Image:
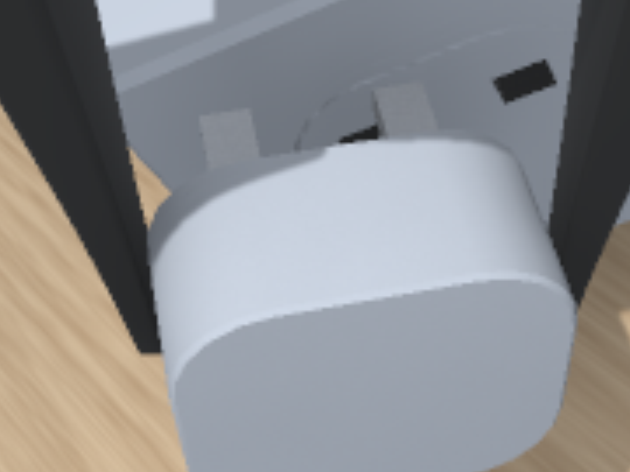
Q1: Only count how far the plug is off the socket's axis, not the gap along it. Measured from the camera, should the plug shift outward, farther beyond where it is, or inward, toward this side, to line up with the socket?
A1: Outward
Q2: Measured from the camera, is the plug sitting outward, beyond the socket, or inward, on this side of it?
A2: Inward
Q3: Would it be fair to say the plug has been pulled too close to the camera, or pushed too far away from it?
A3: pulled
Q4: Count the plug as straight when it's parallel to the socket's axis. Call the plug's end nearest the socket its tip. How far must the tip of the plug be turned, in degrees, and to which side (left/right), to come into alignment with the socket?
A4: 6 degrees, right
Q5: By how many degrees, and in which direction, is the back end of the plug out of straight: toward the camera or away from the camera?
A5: 2°, toward the camera
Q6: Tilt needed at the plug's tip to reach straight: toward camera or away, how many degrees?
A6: Toward, 2°
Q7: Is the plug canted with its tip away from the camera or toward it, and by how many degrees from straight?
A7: Tip away from the camera, 2°
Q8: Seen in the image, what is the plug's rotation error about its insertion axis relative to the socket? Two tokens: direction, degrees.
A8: clockwise 23
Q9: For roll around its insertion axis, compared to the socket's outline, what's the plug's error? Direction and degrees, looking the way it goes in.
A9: Clockwise 23°
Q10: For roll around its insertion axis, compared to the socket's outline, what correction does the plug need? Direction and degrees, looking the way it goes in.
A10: Counterclockwise 23°
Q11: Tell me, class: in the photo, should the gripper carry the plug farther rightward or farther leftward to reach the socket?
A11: It should carry it farther rightward.
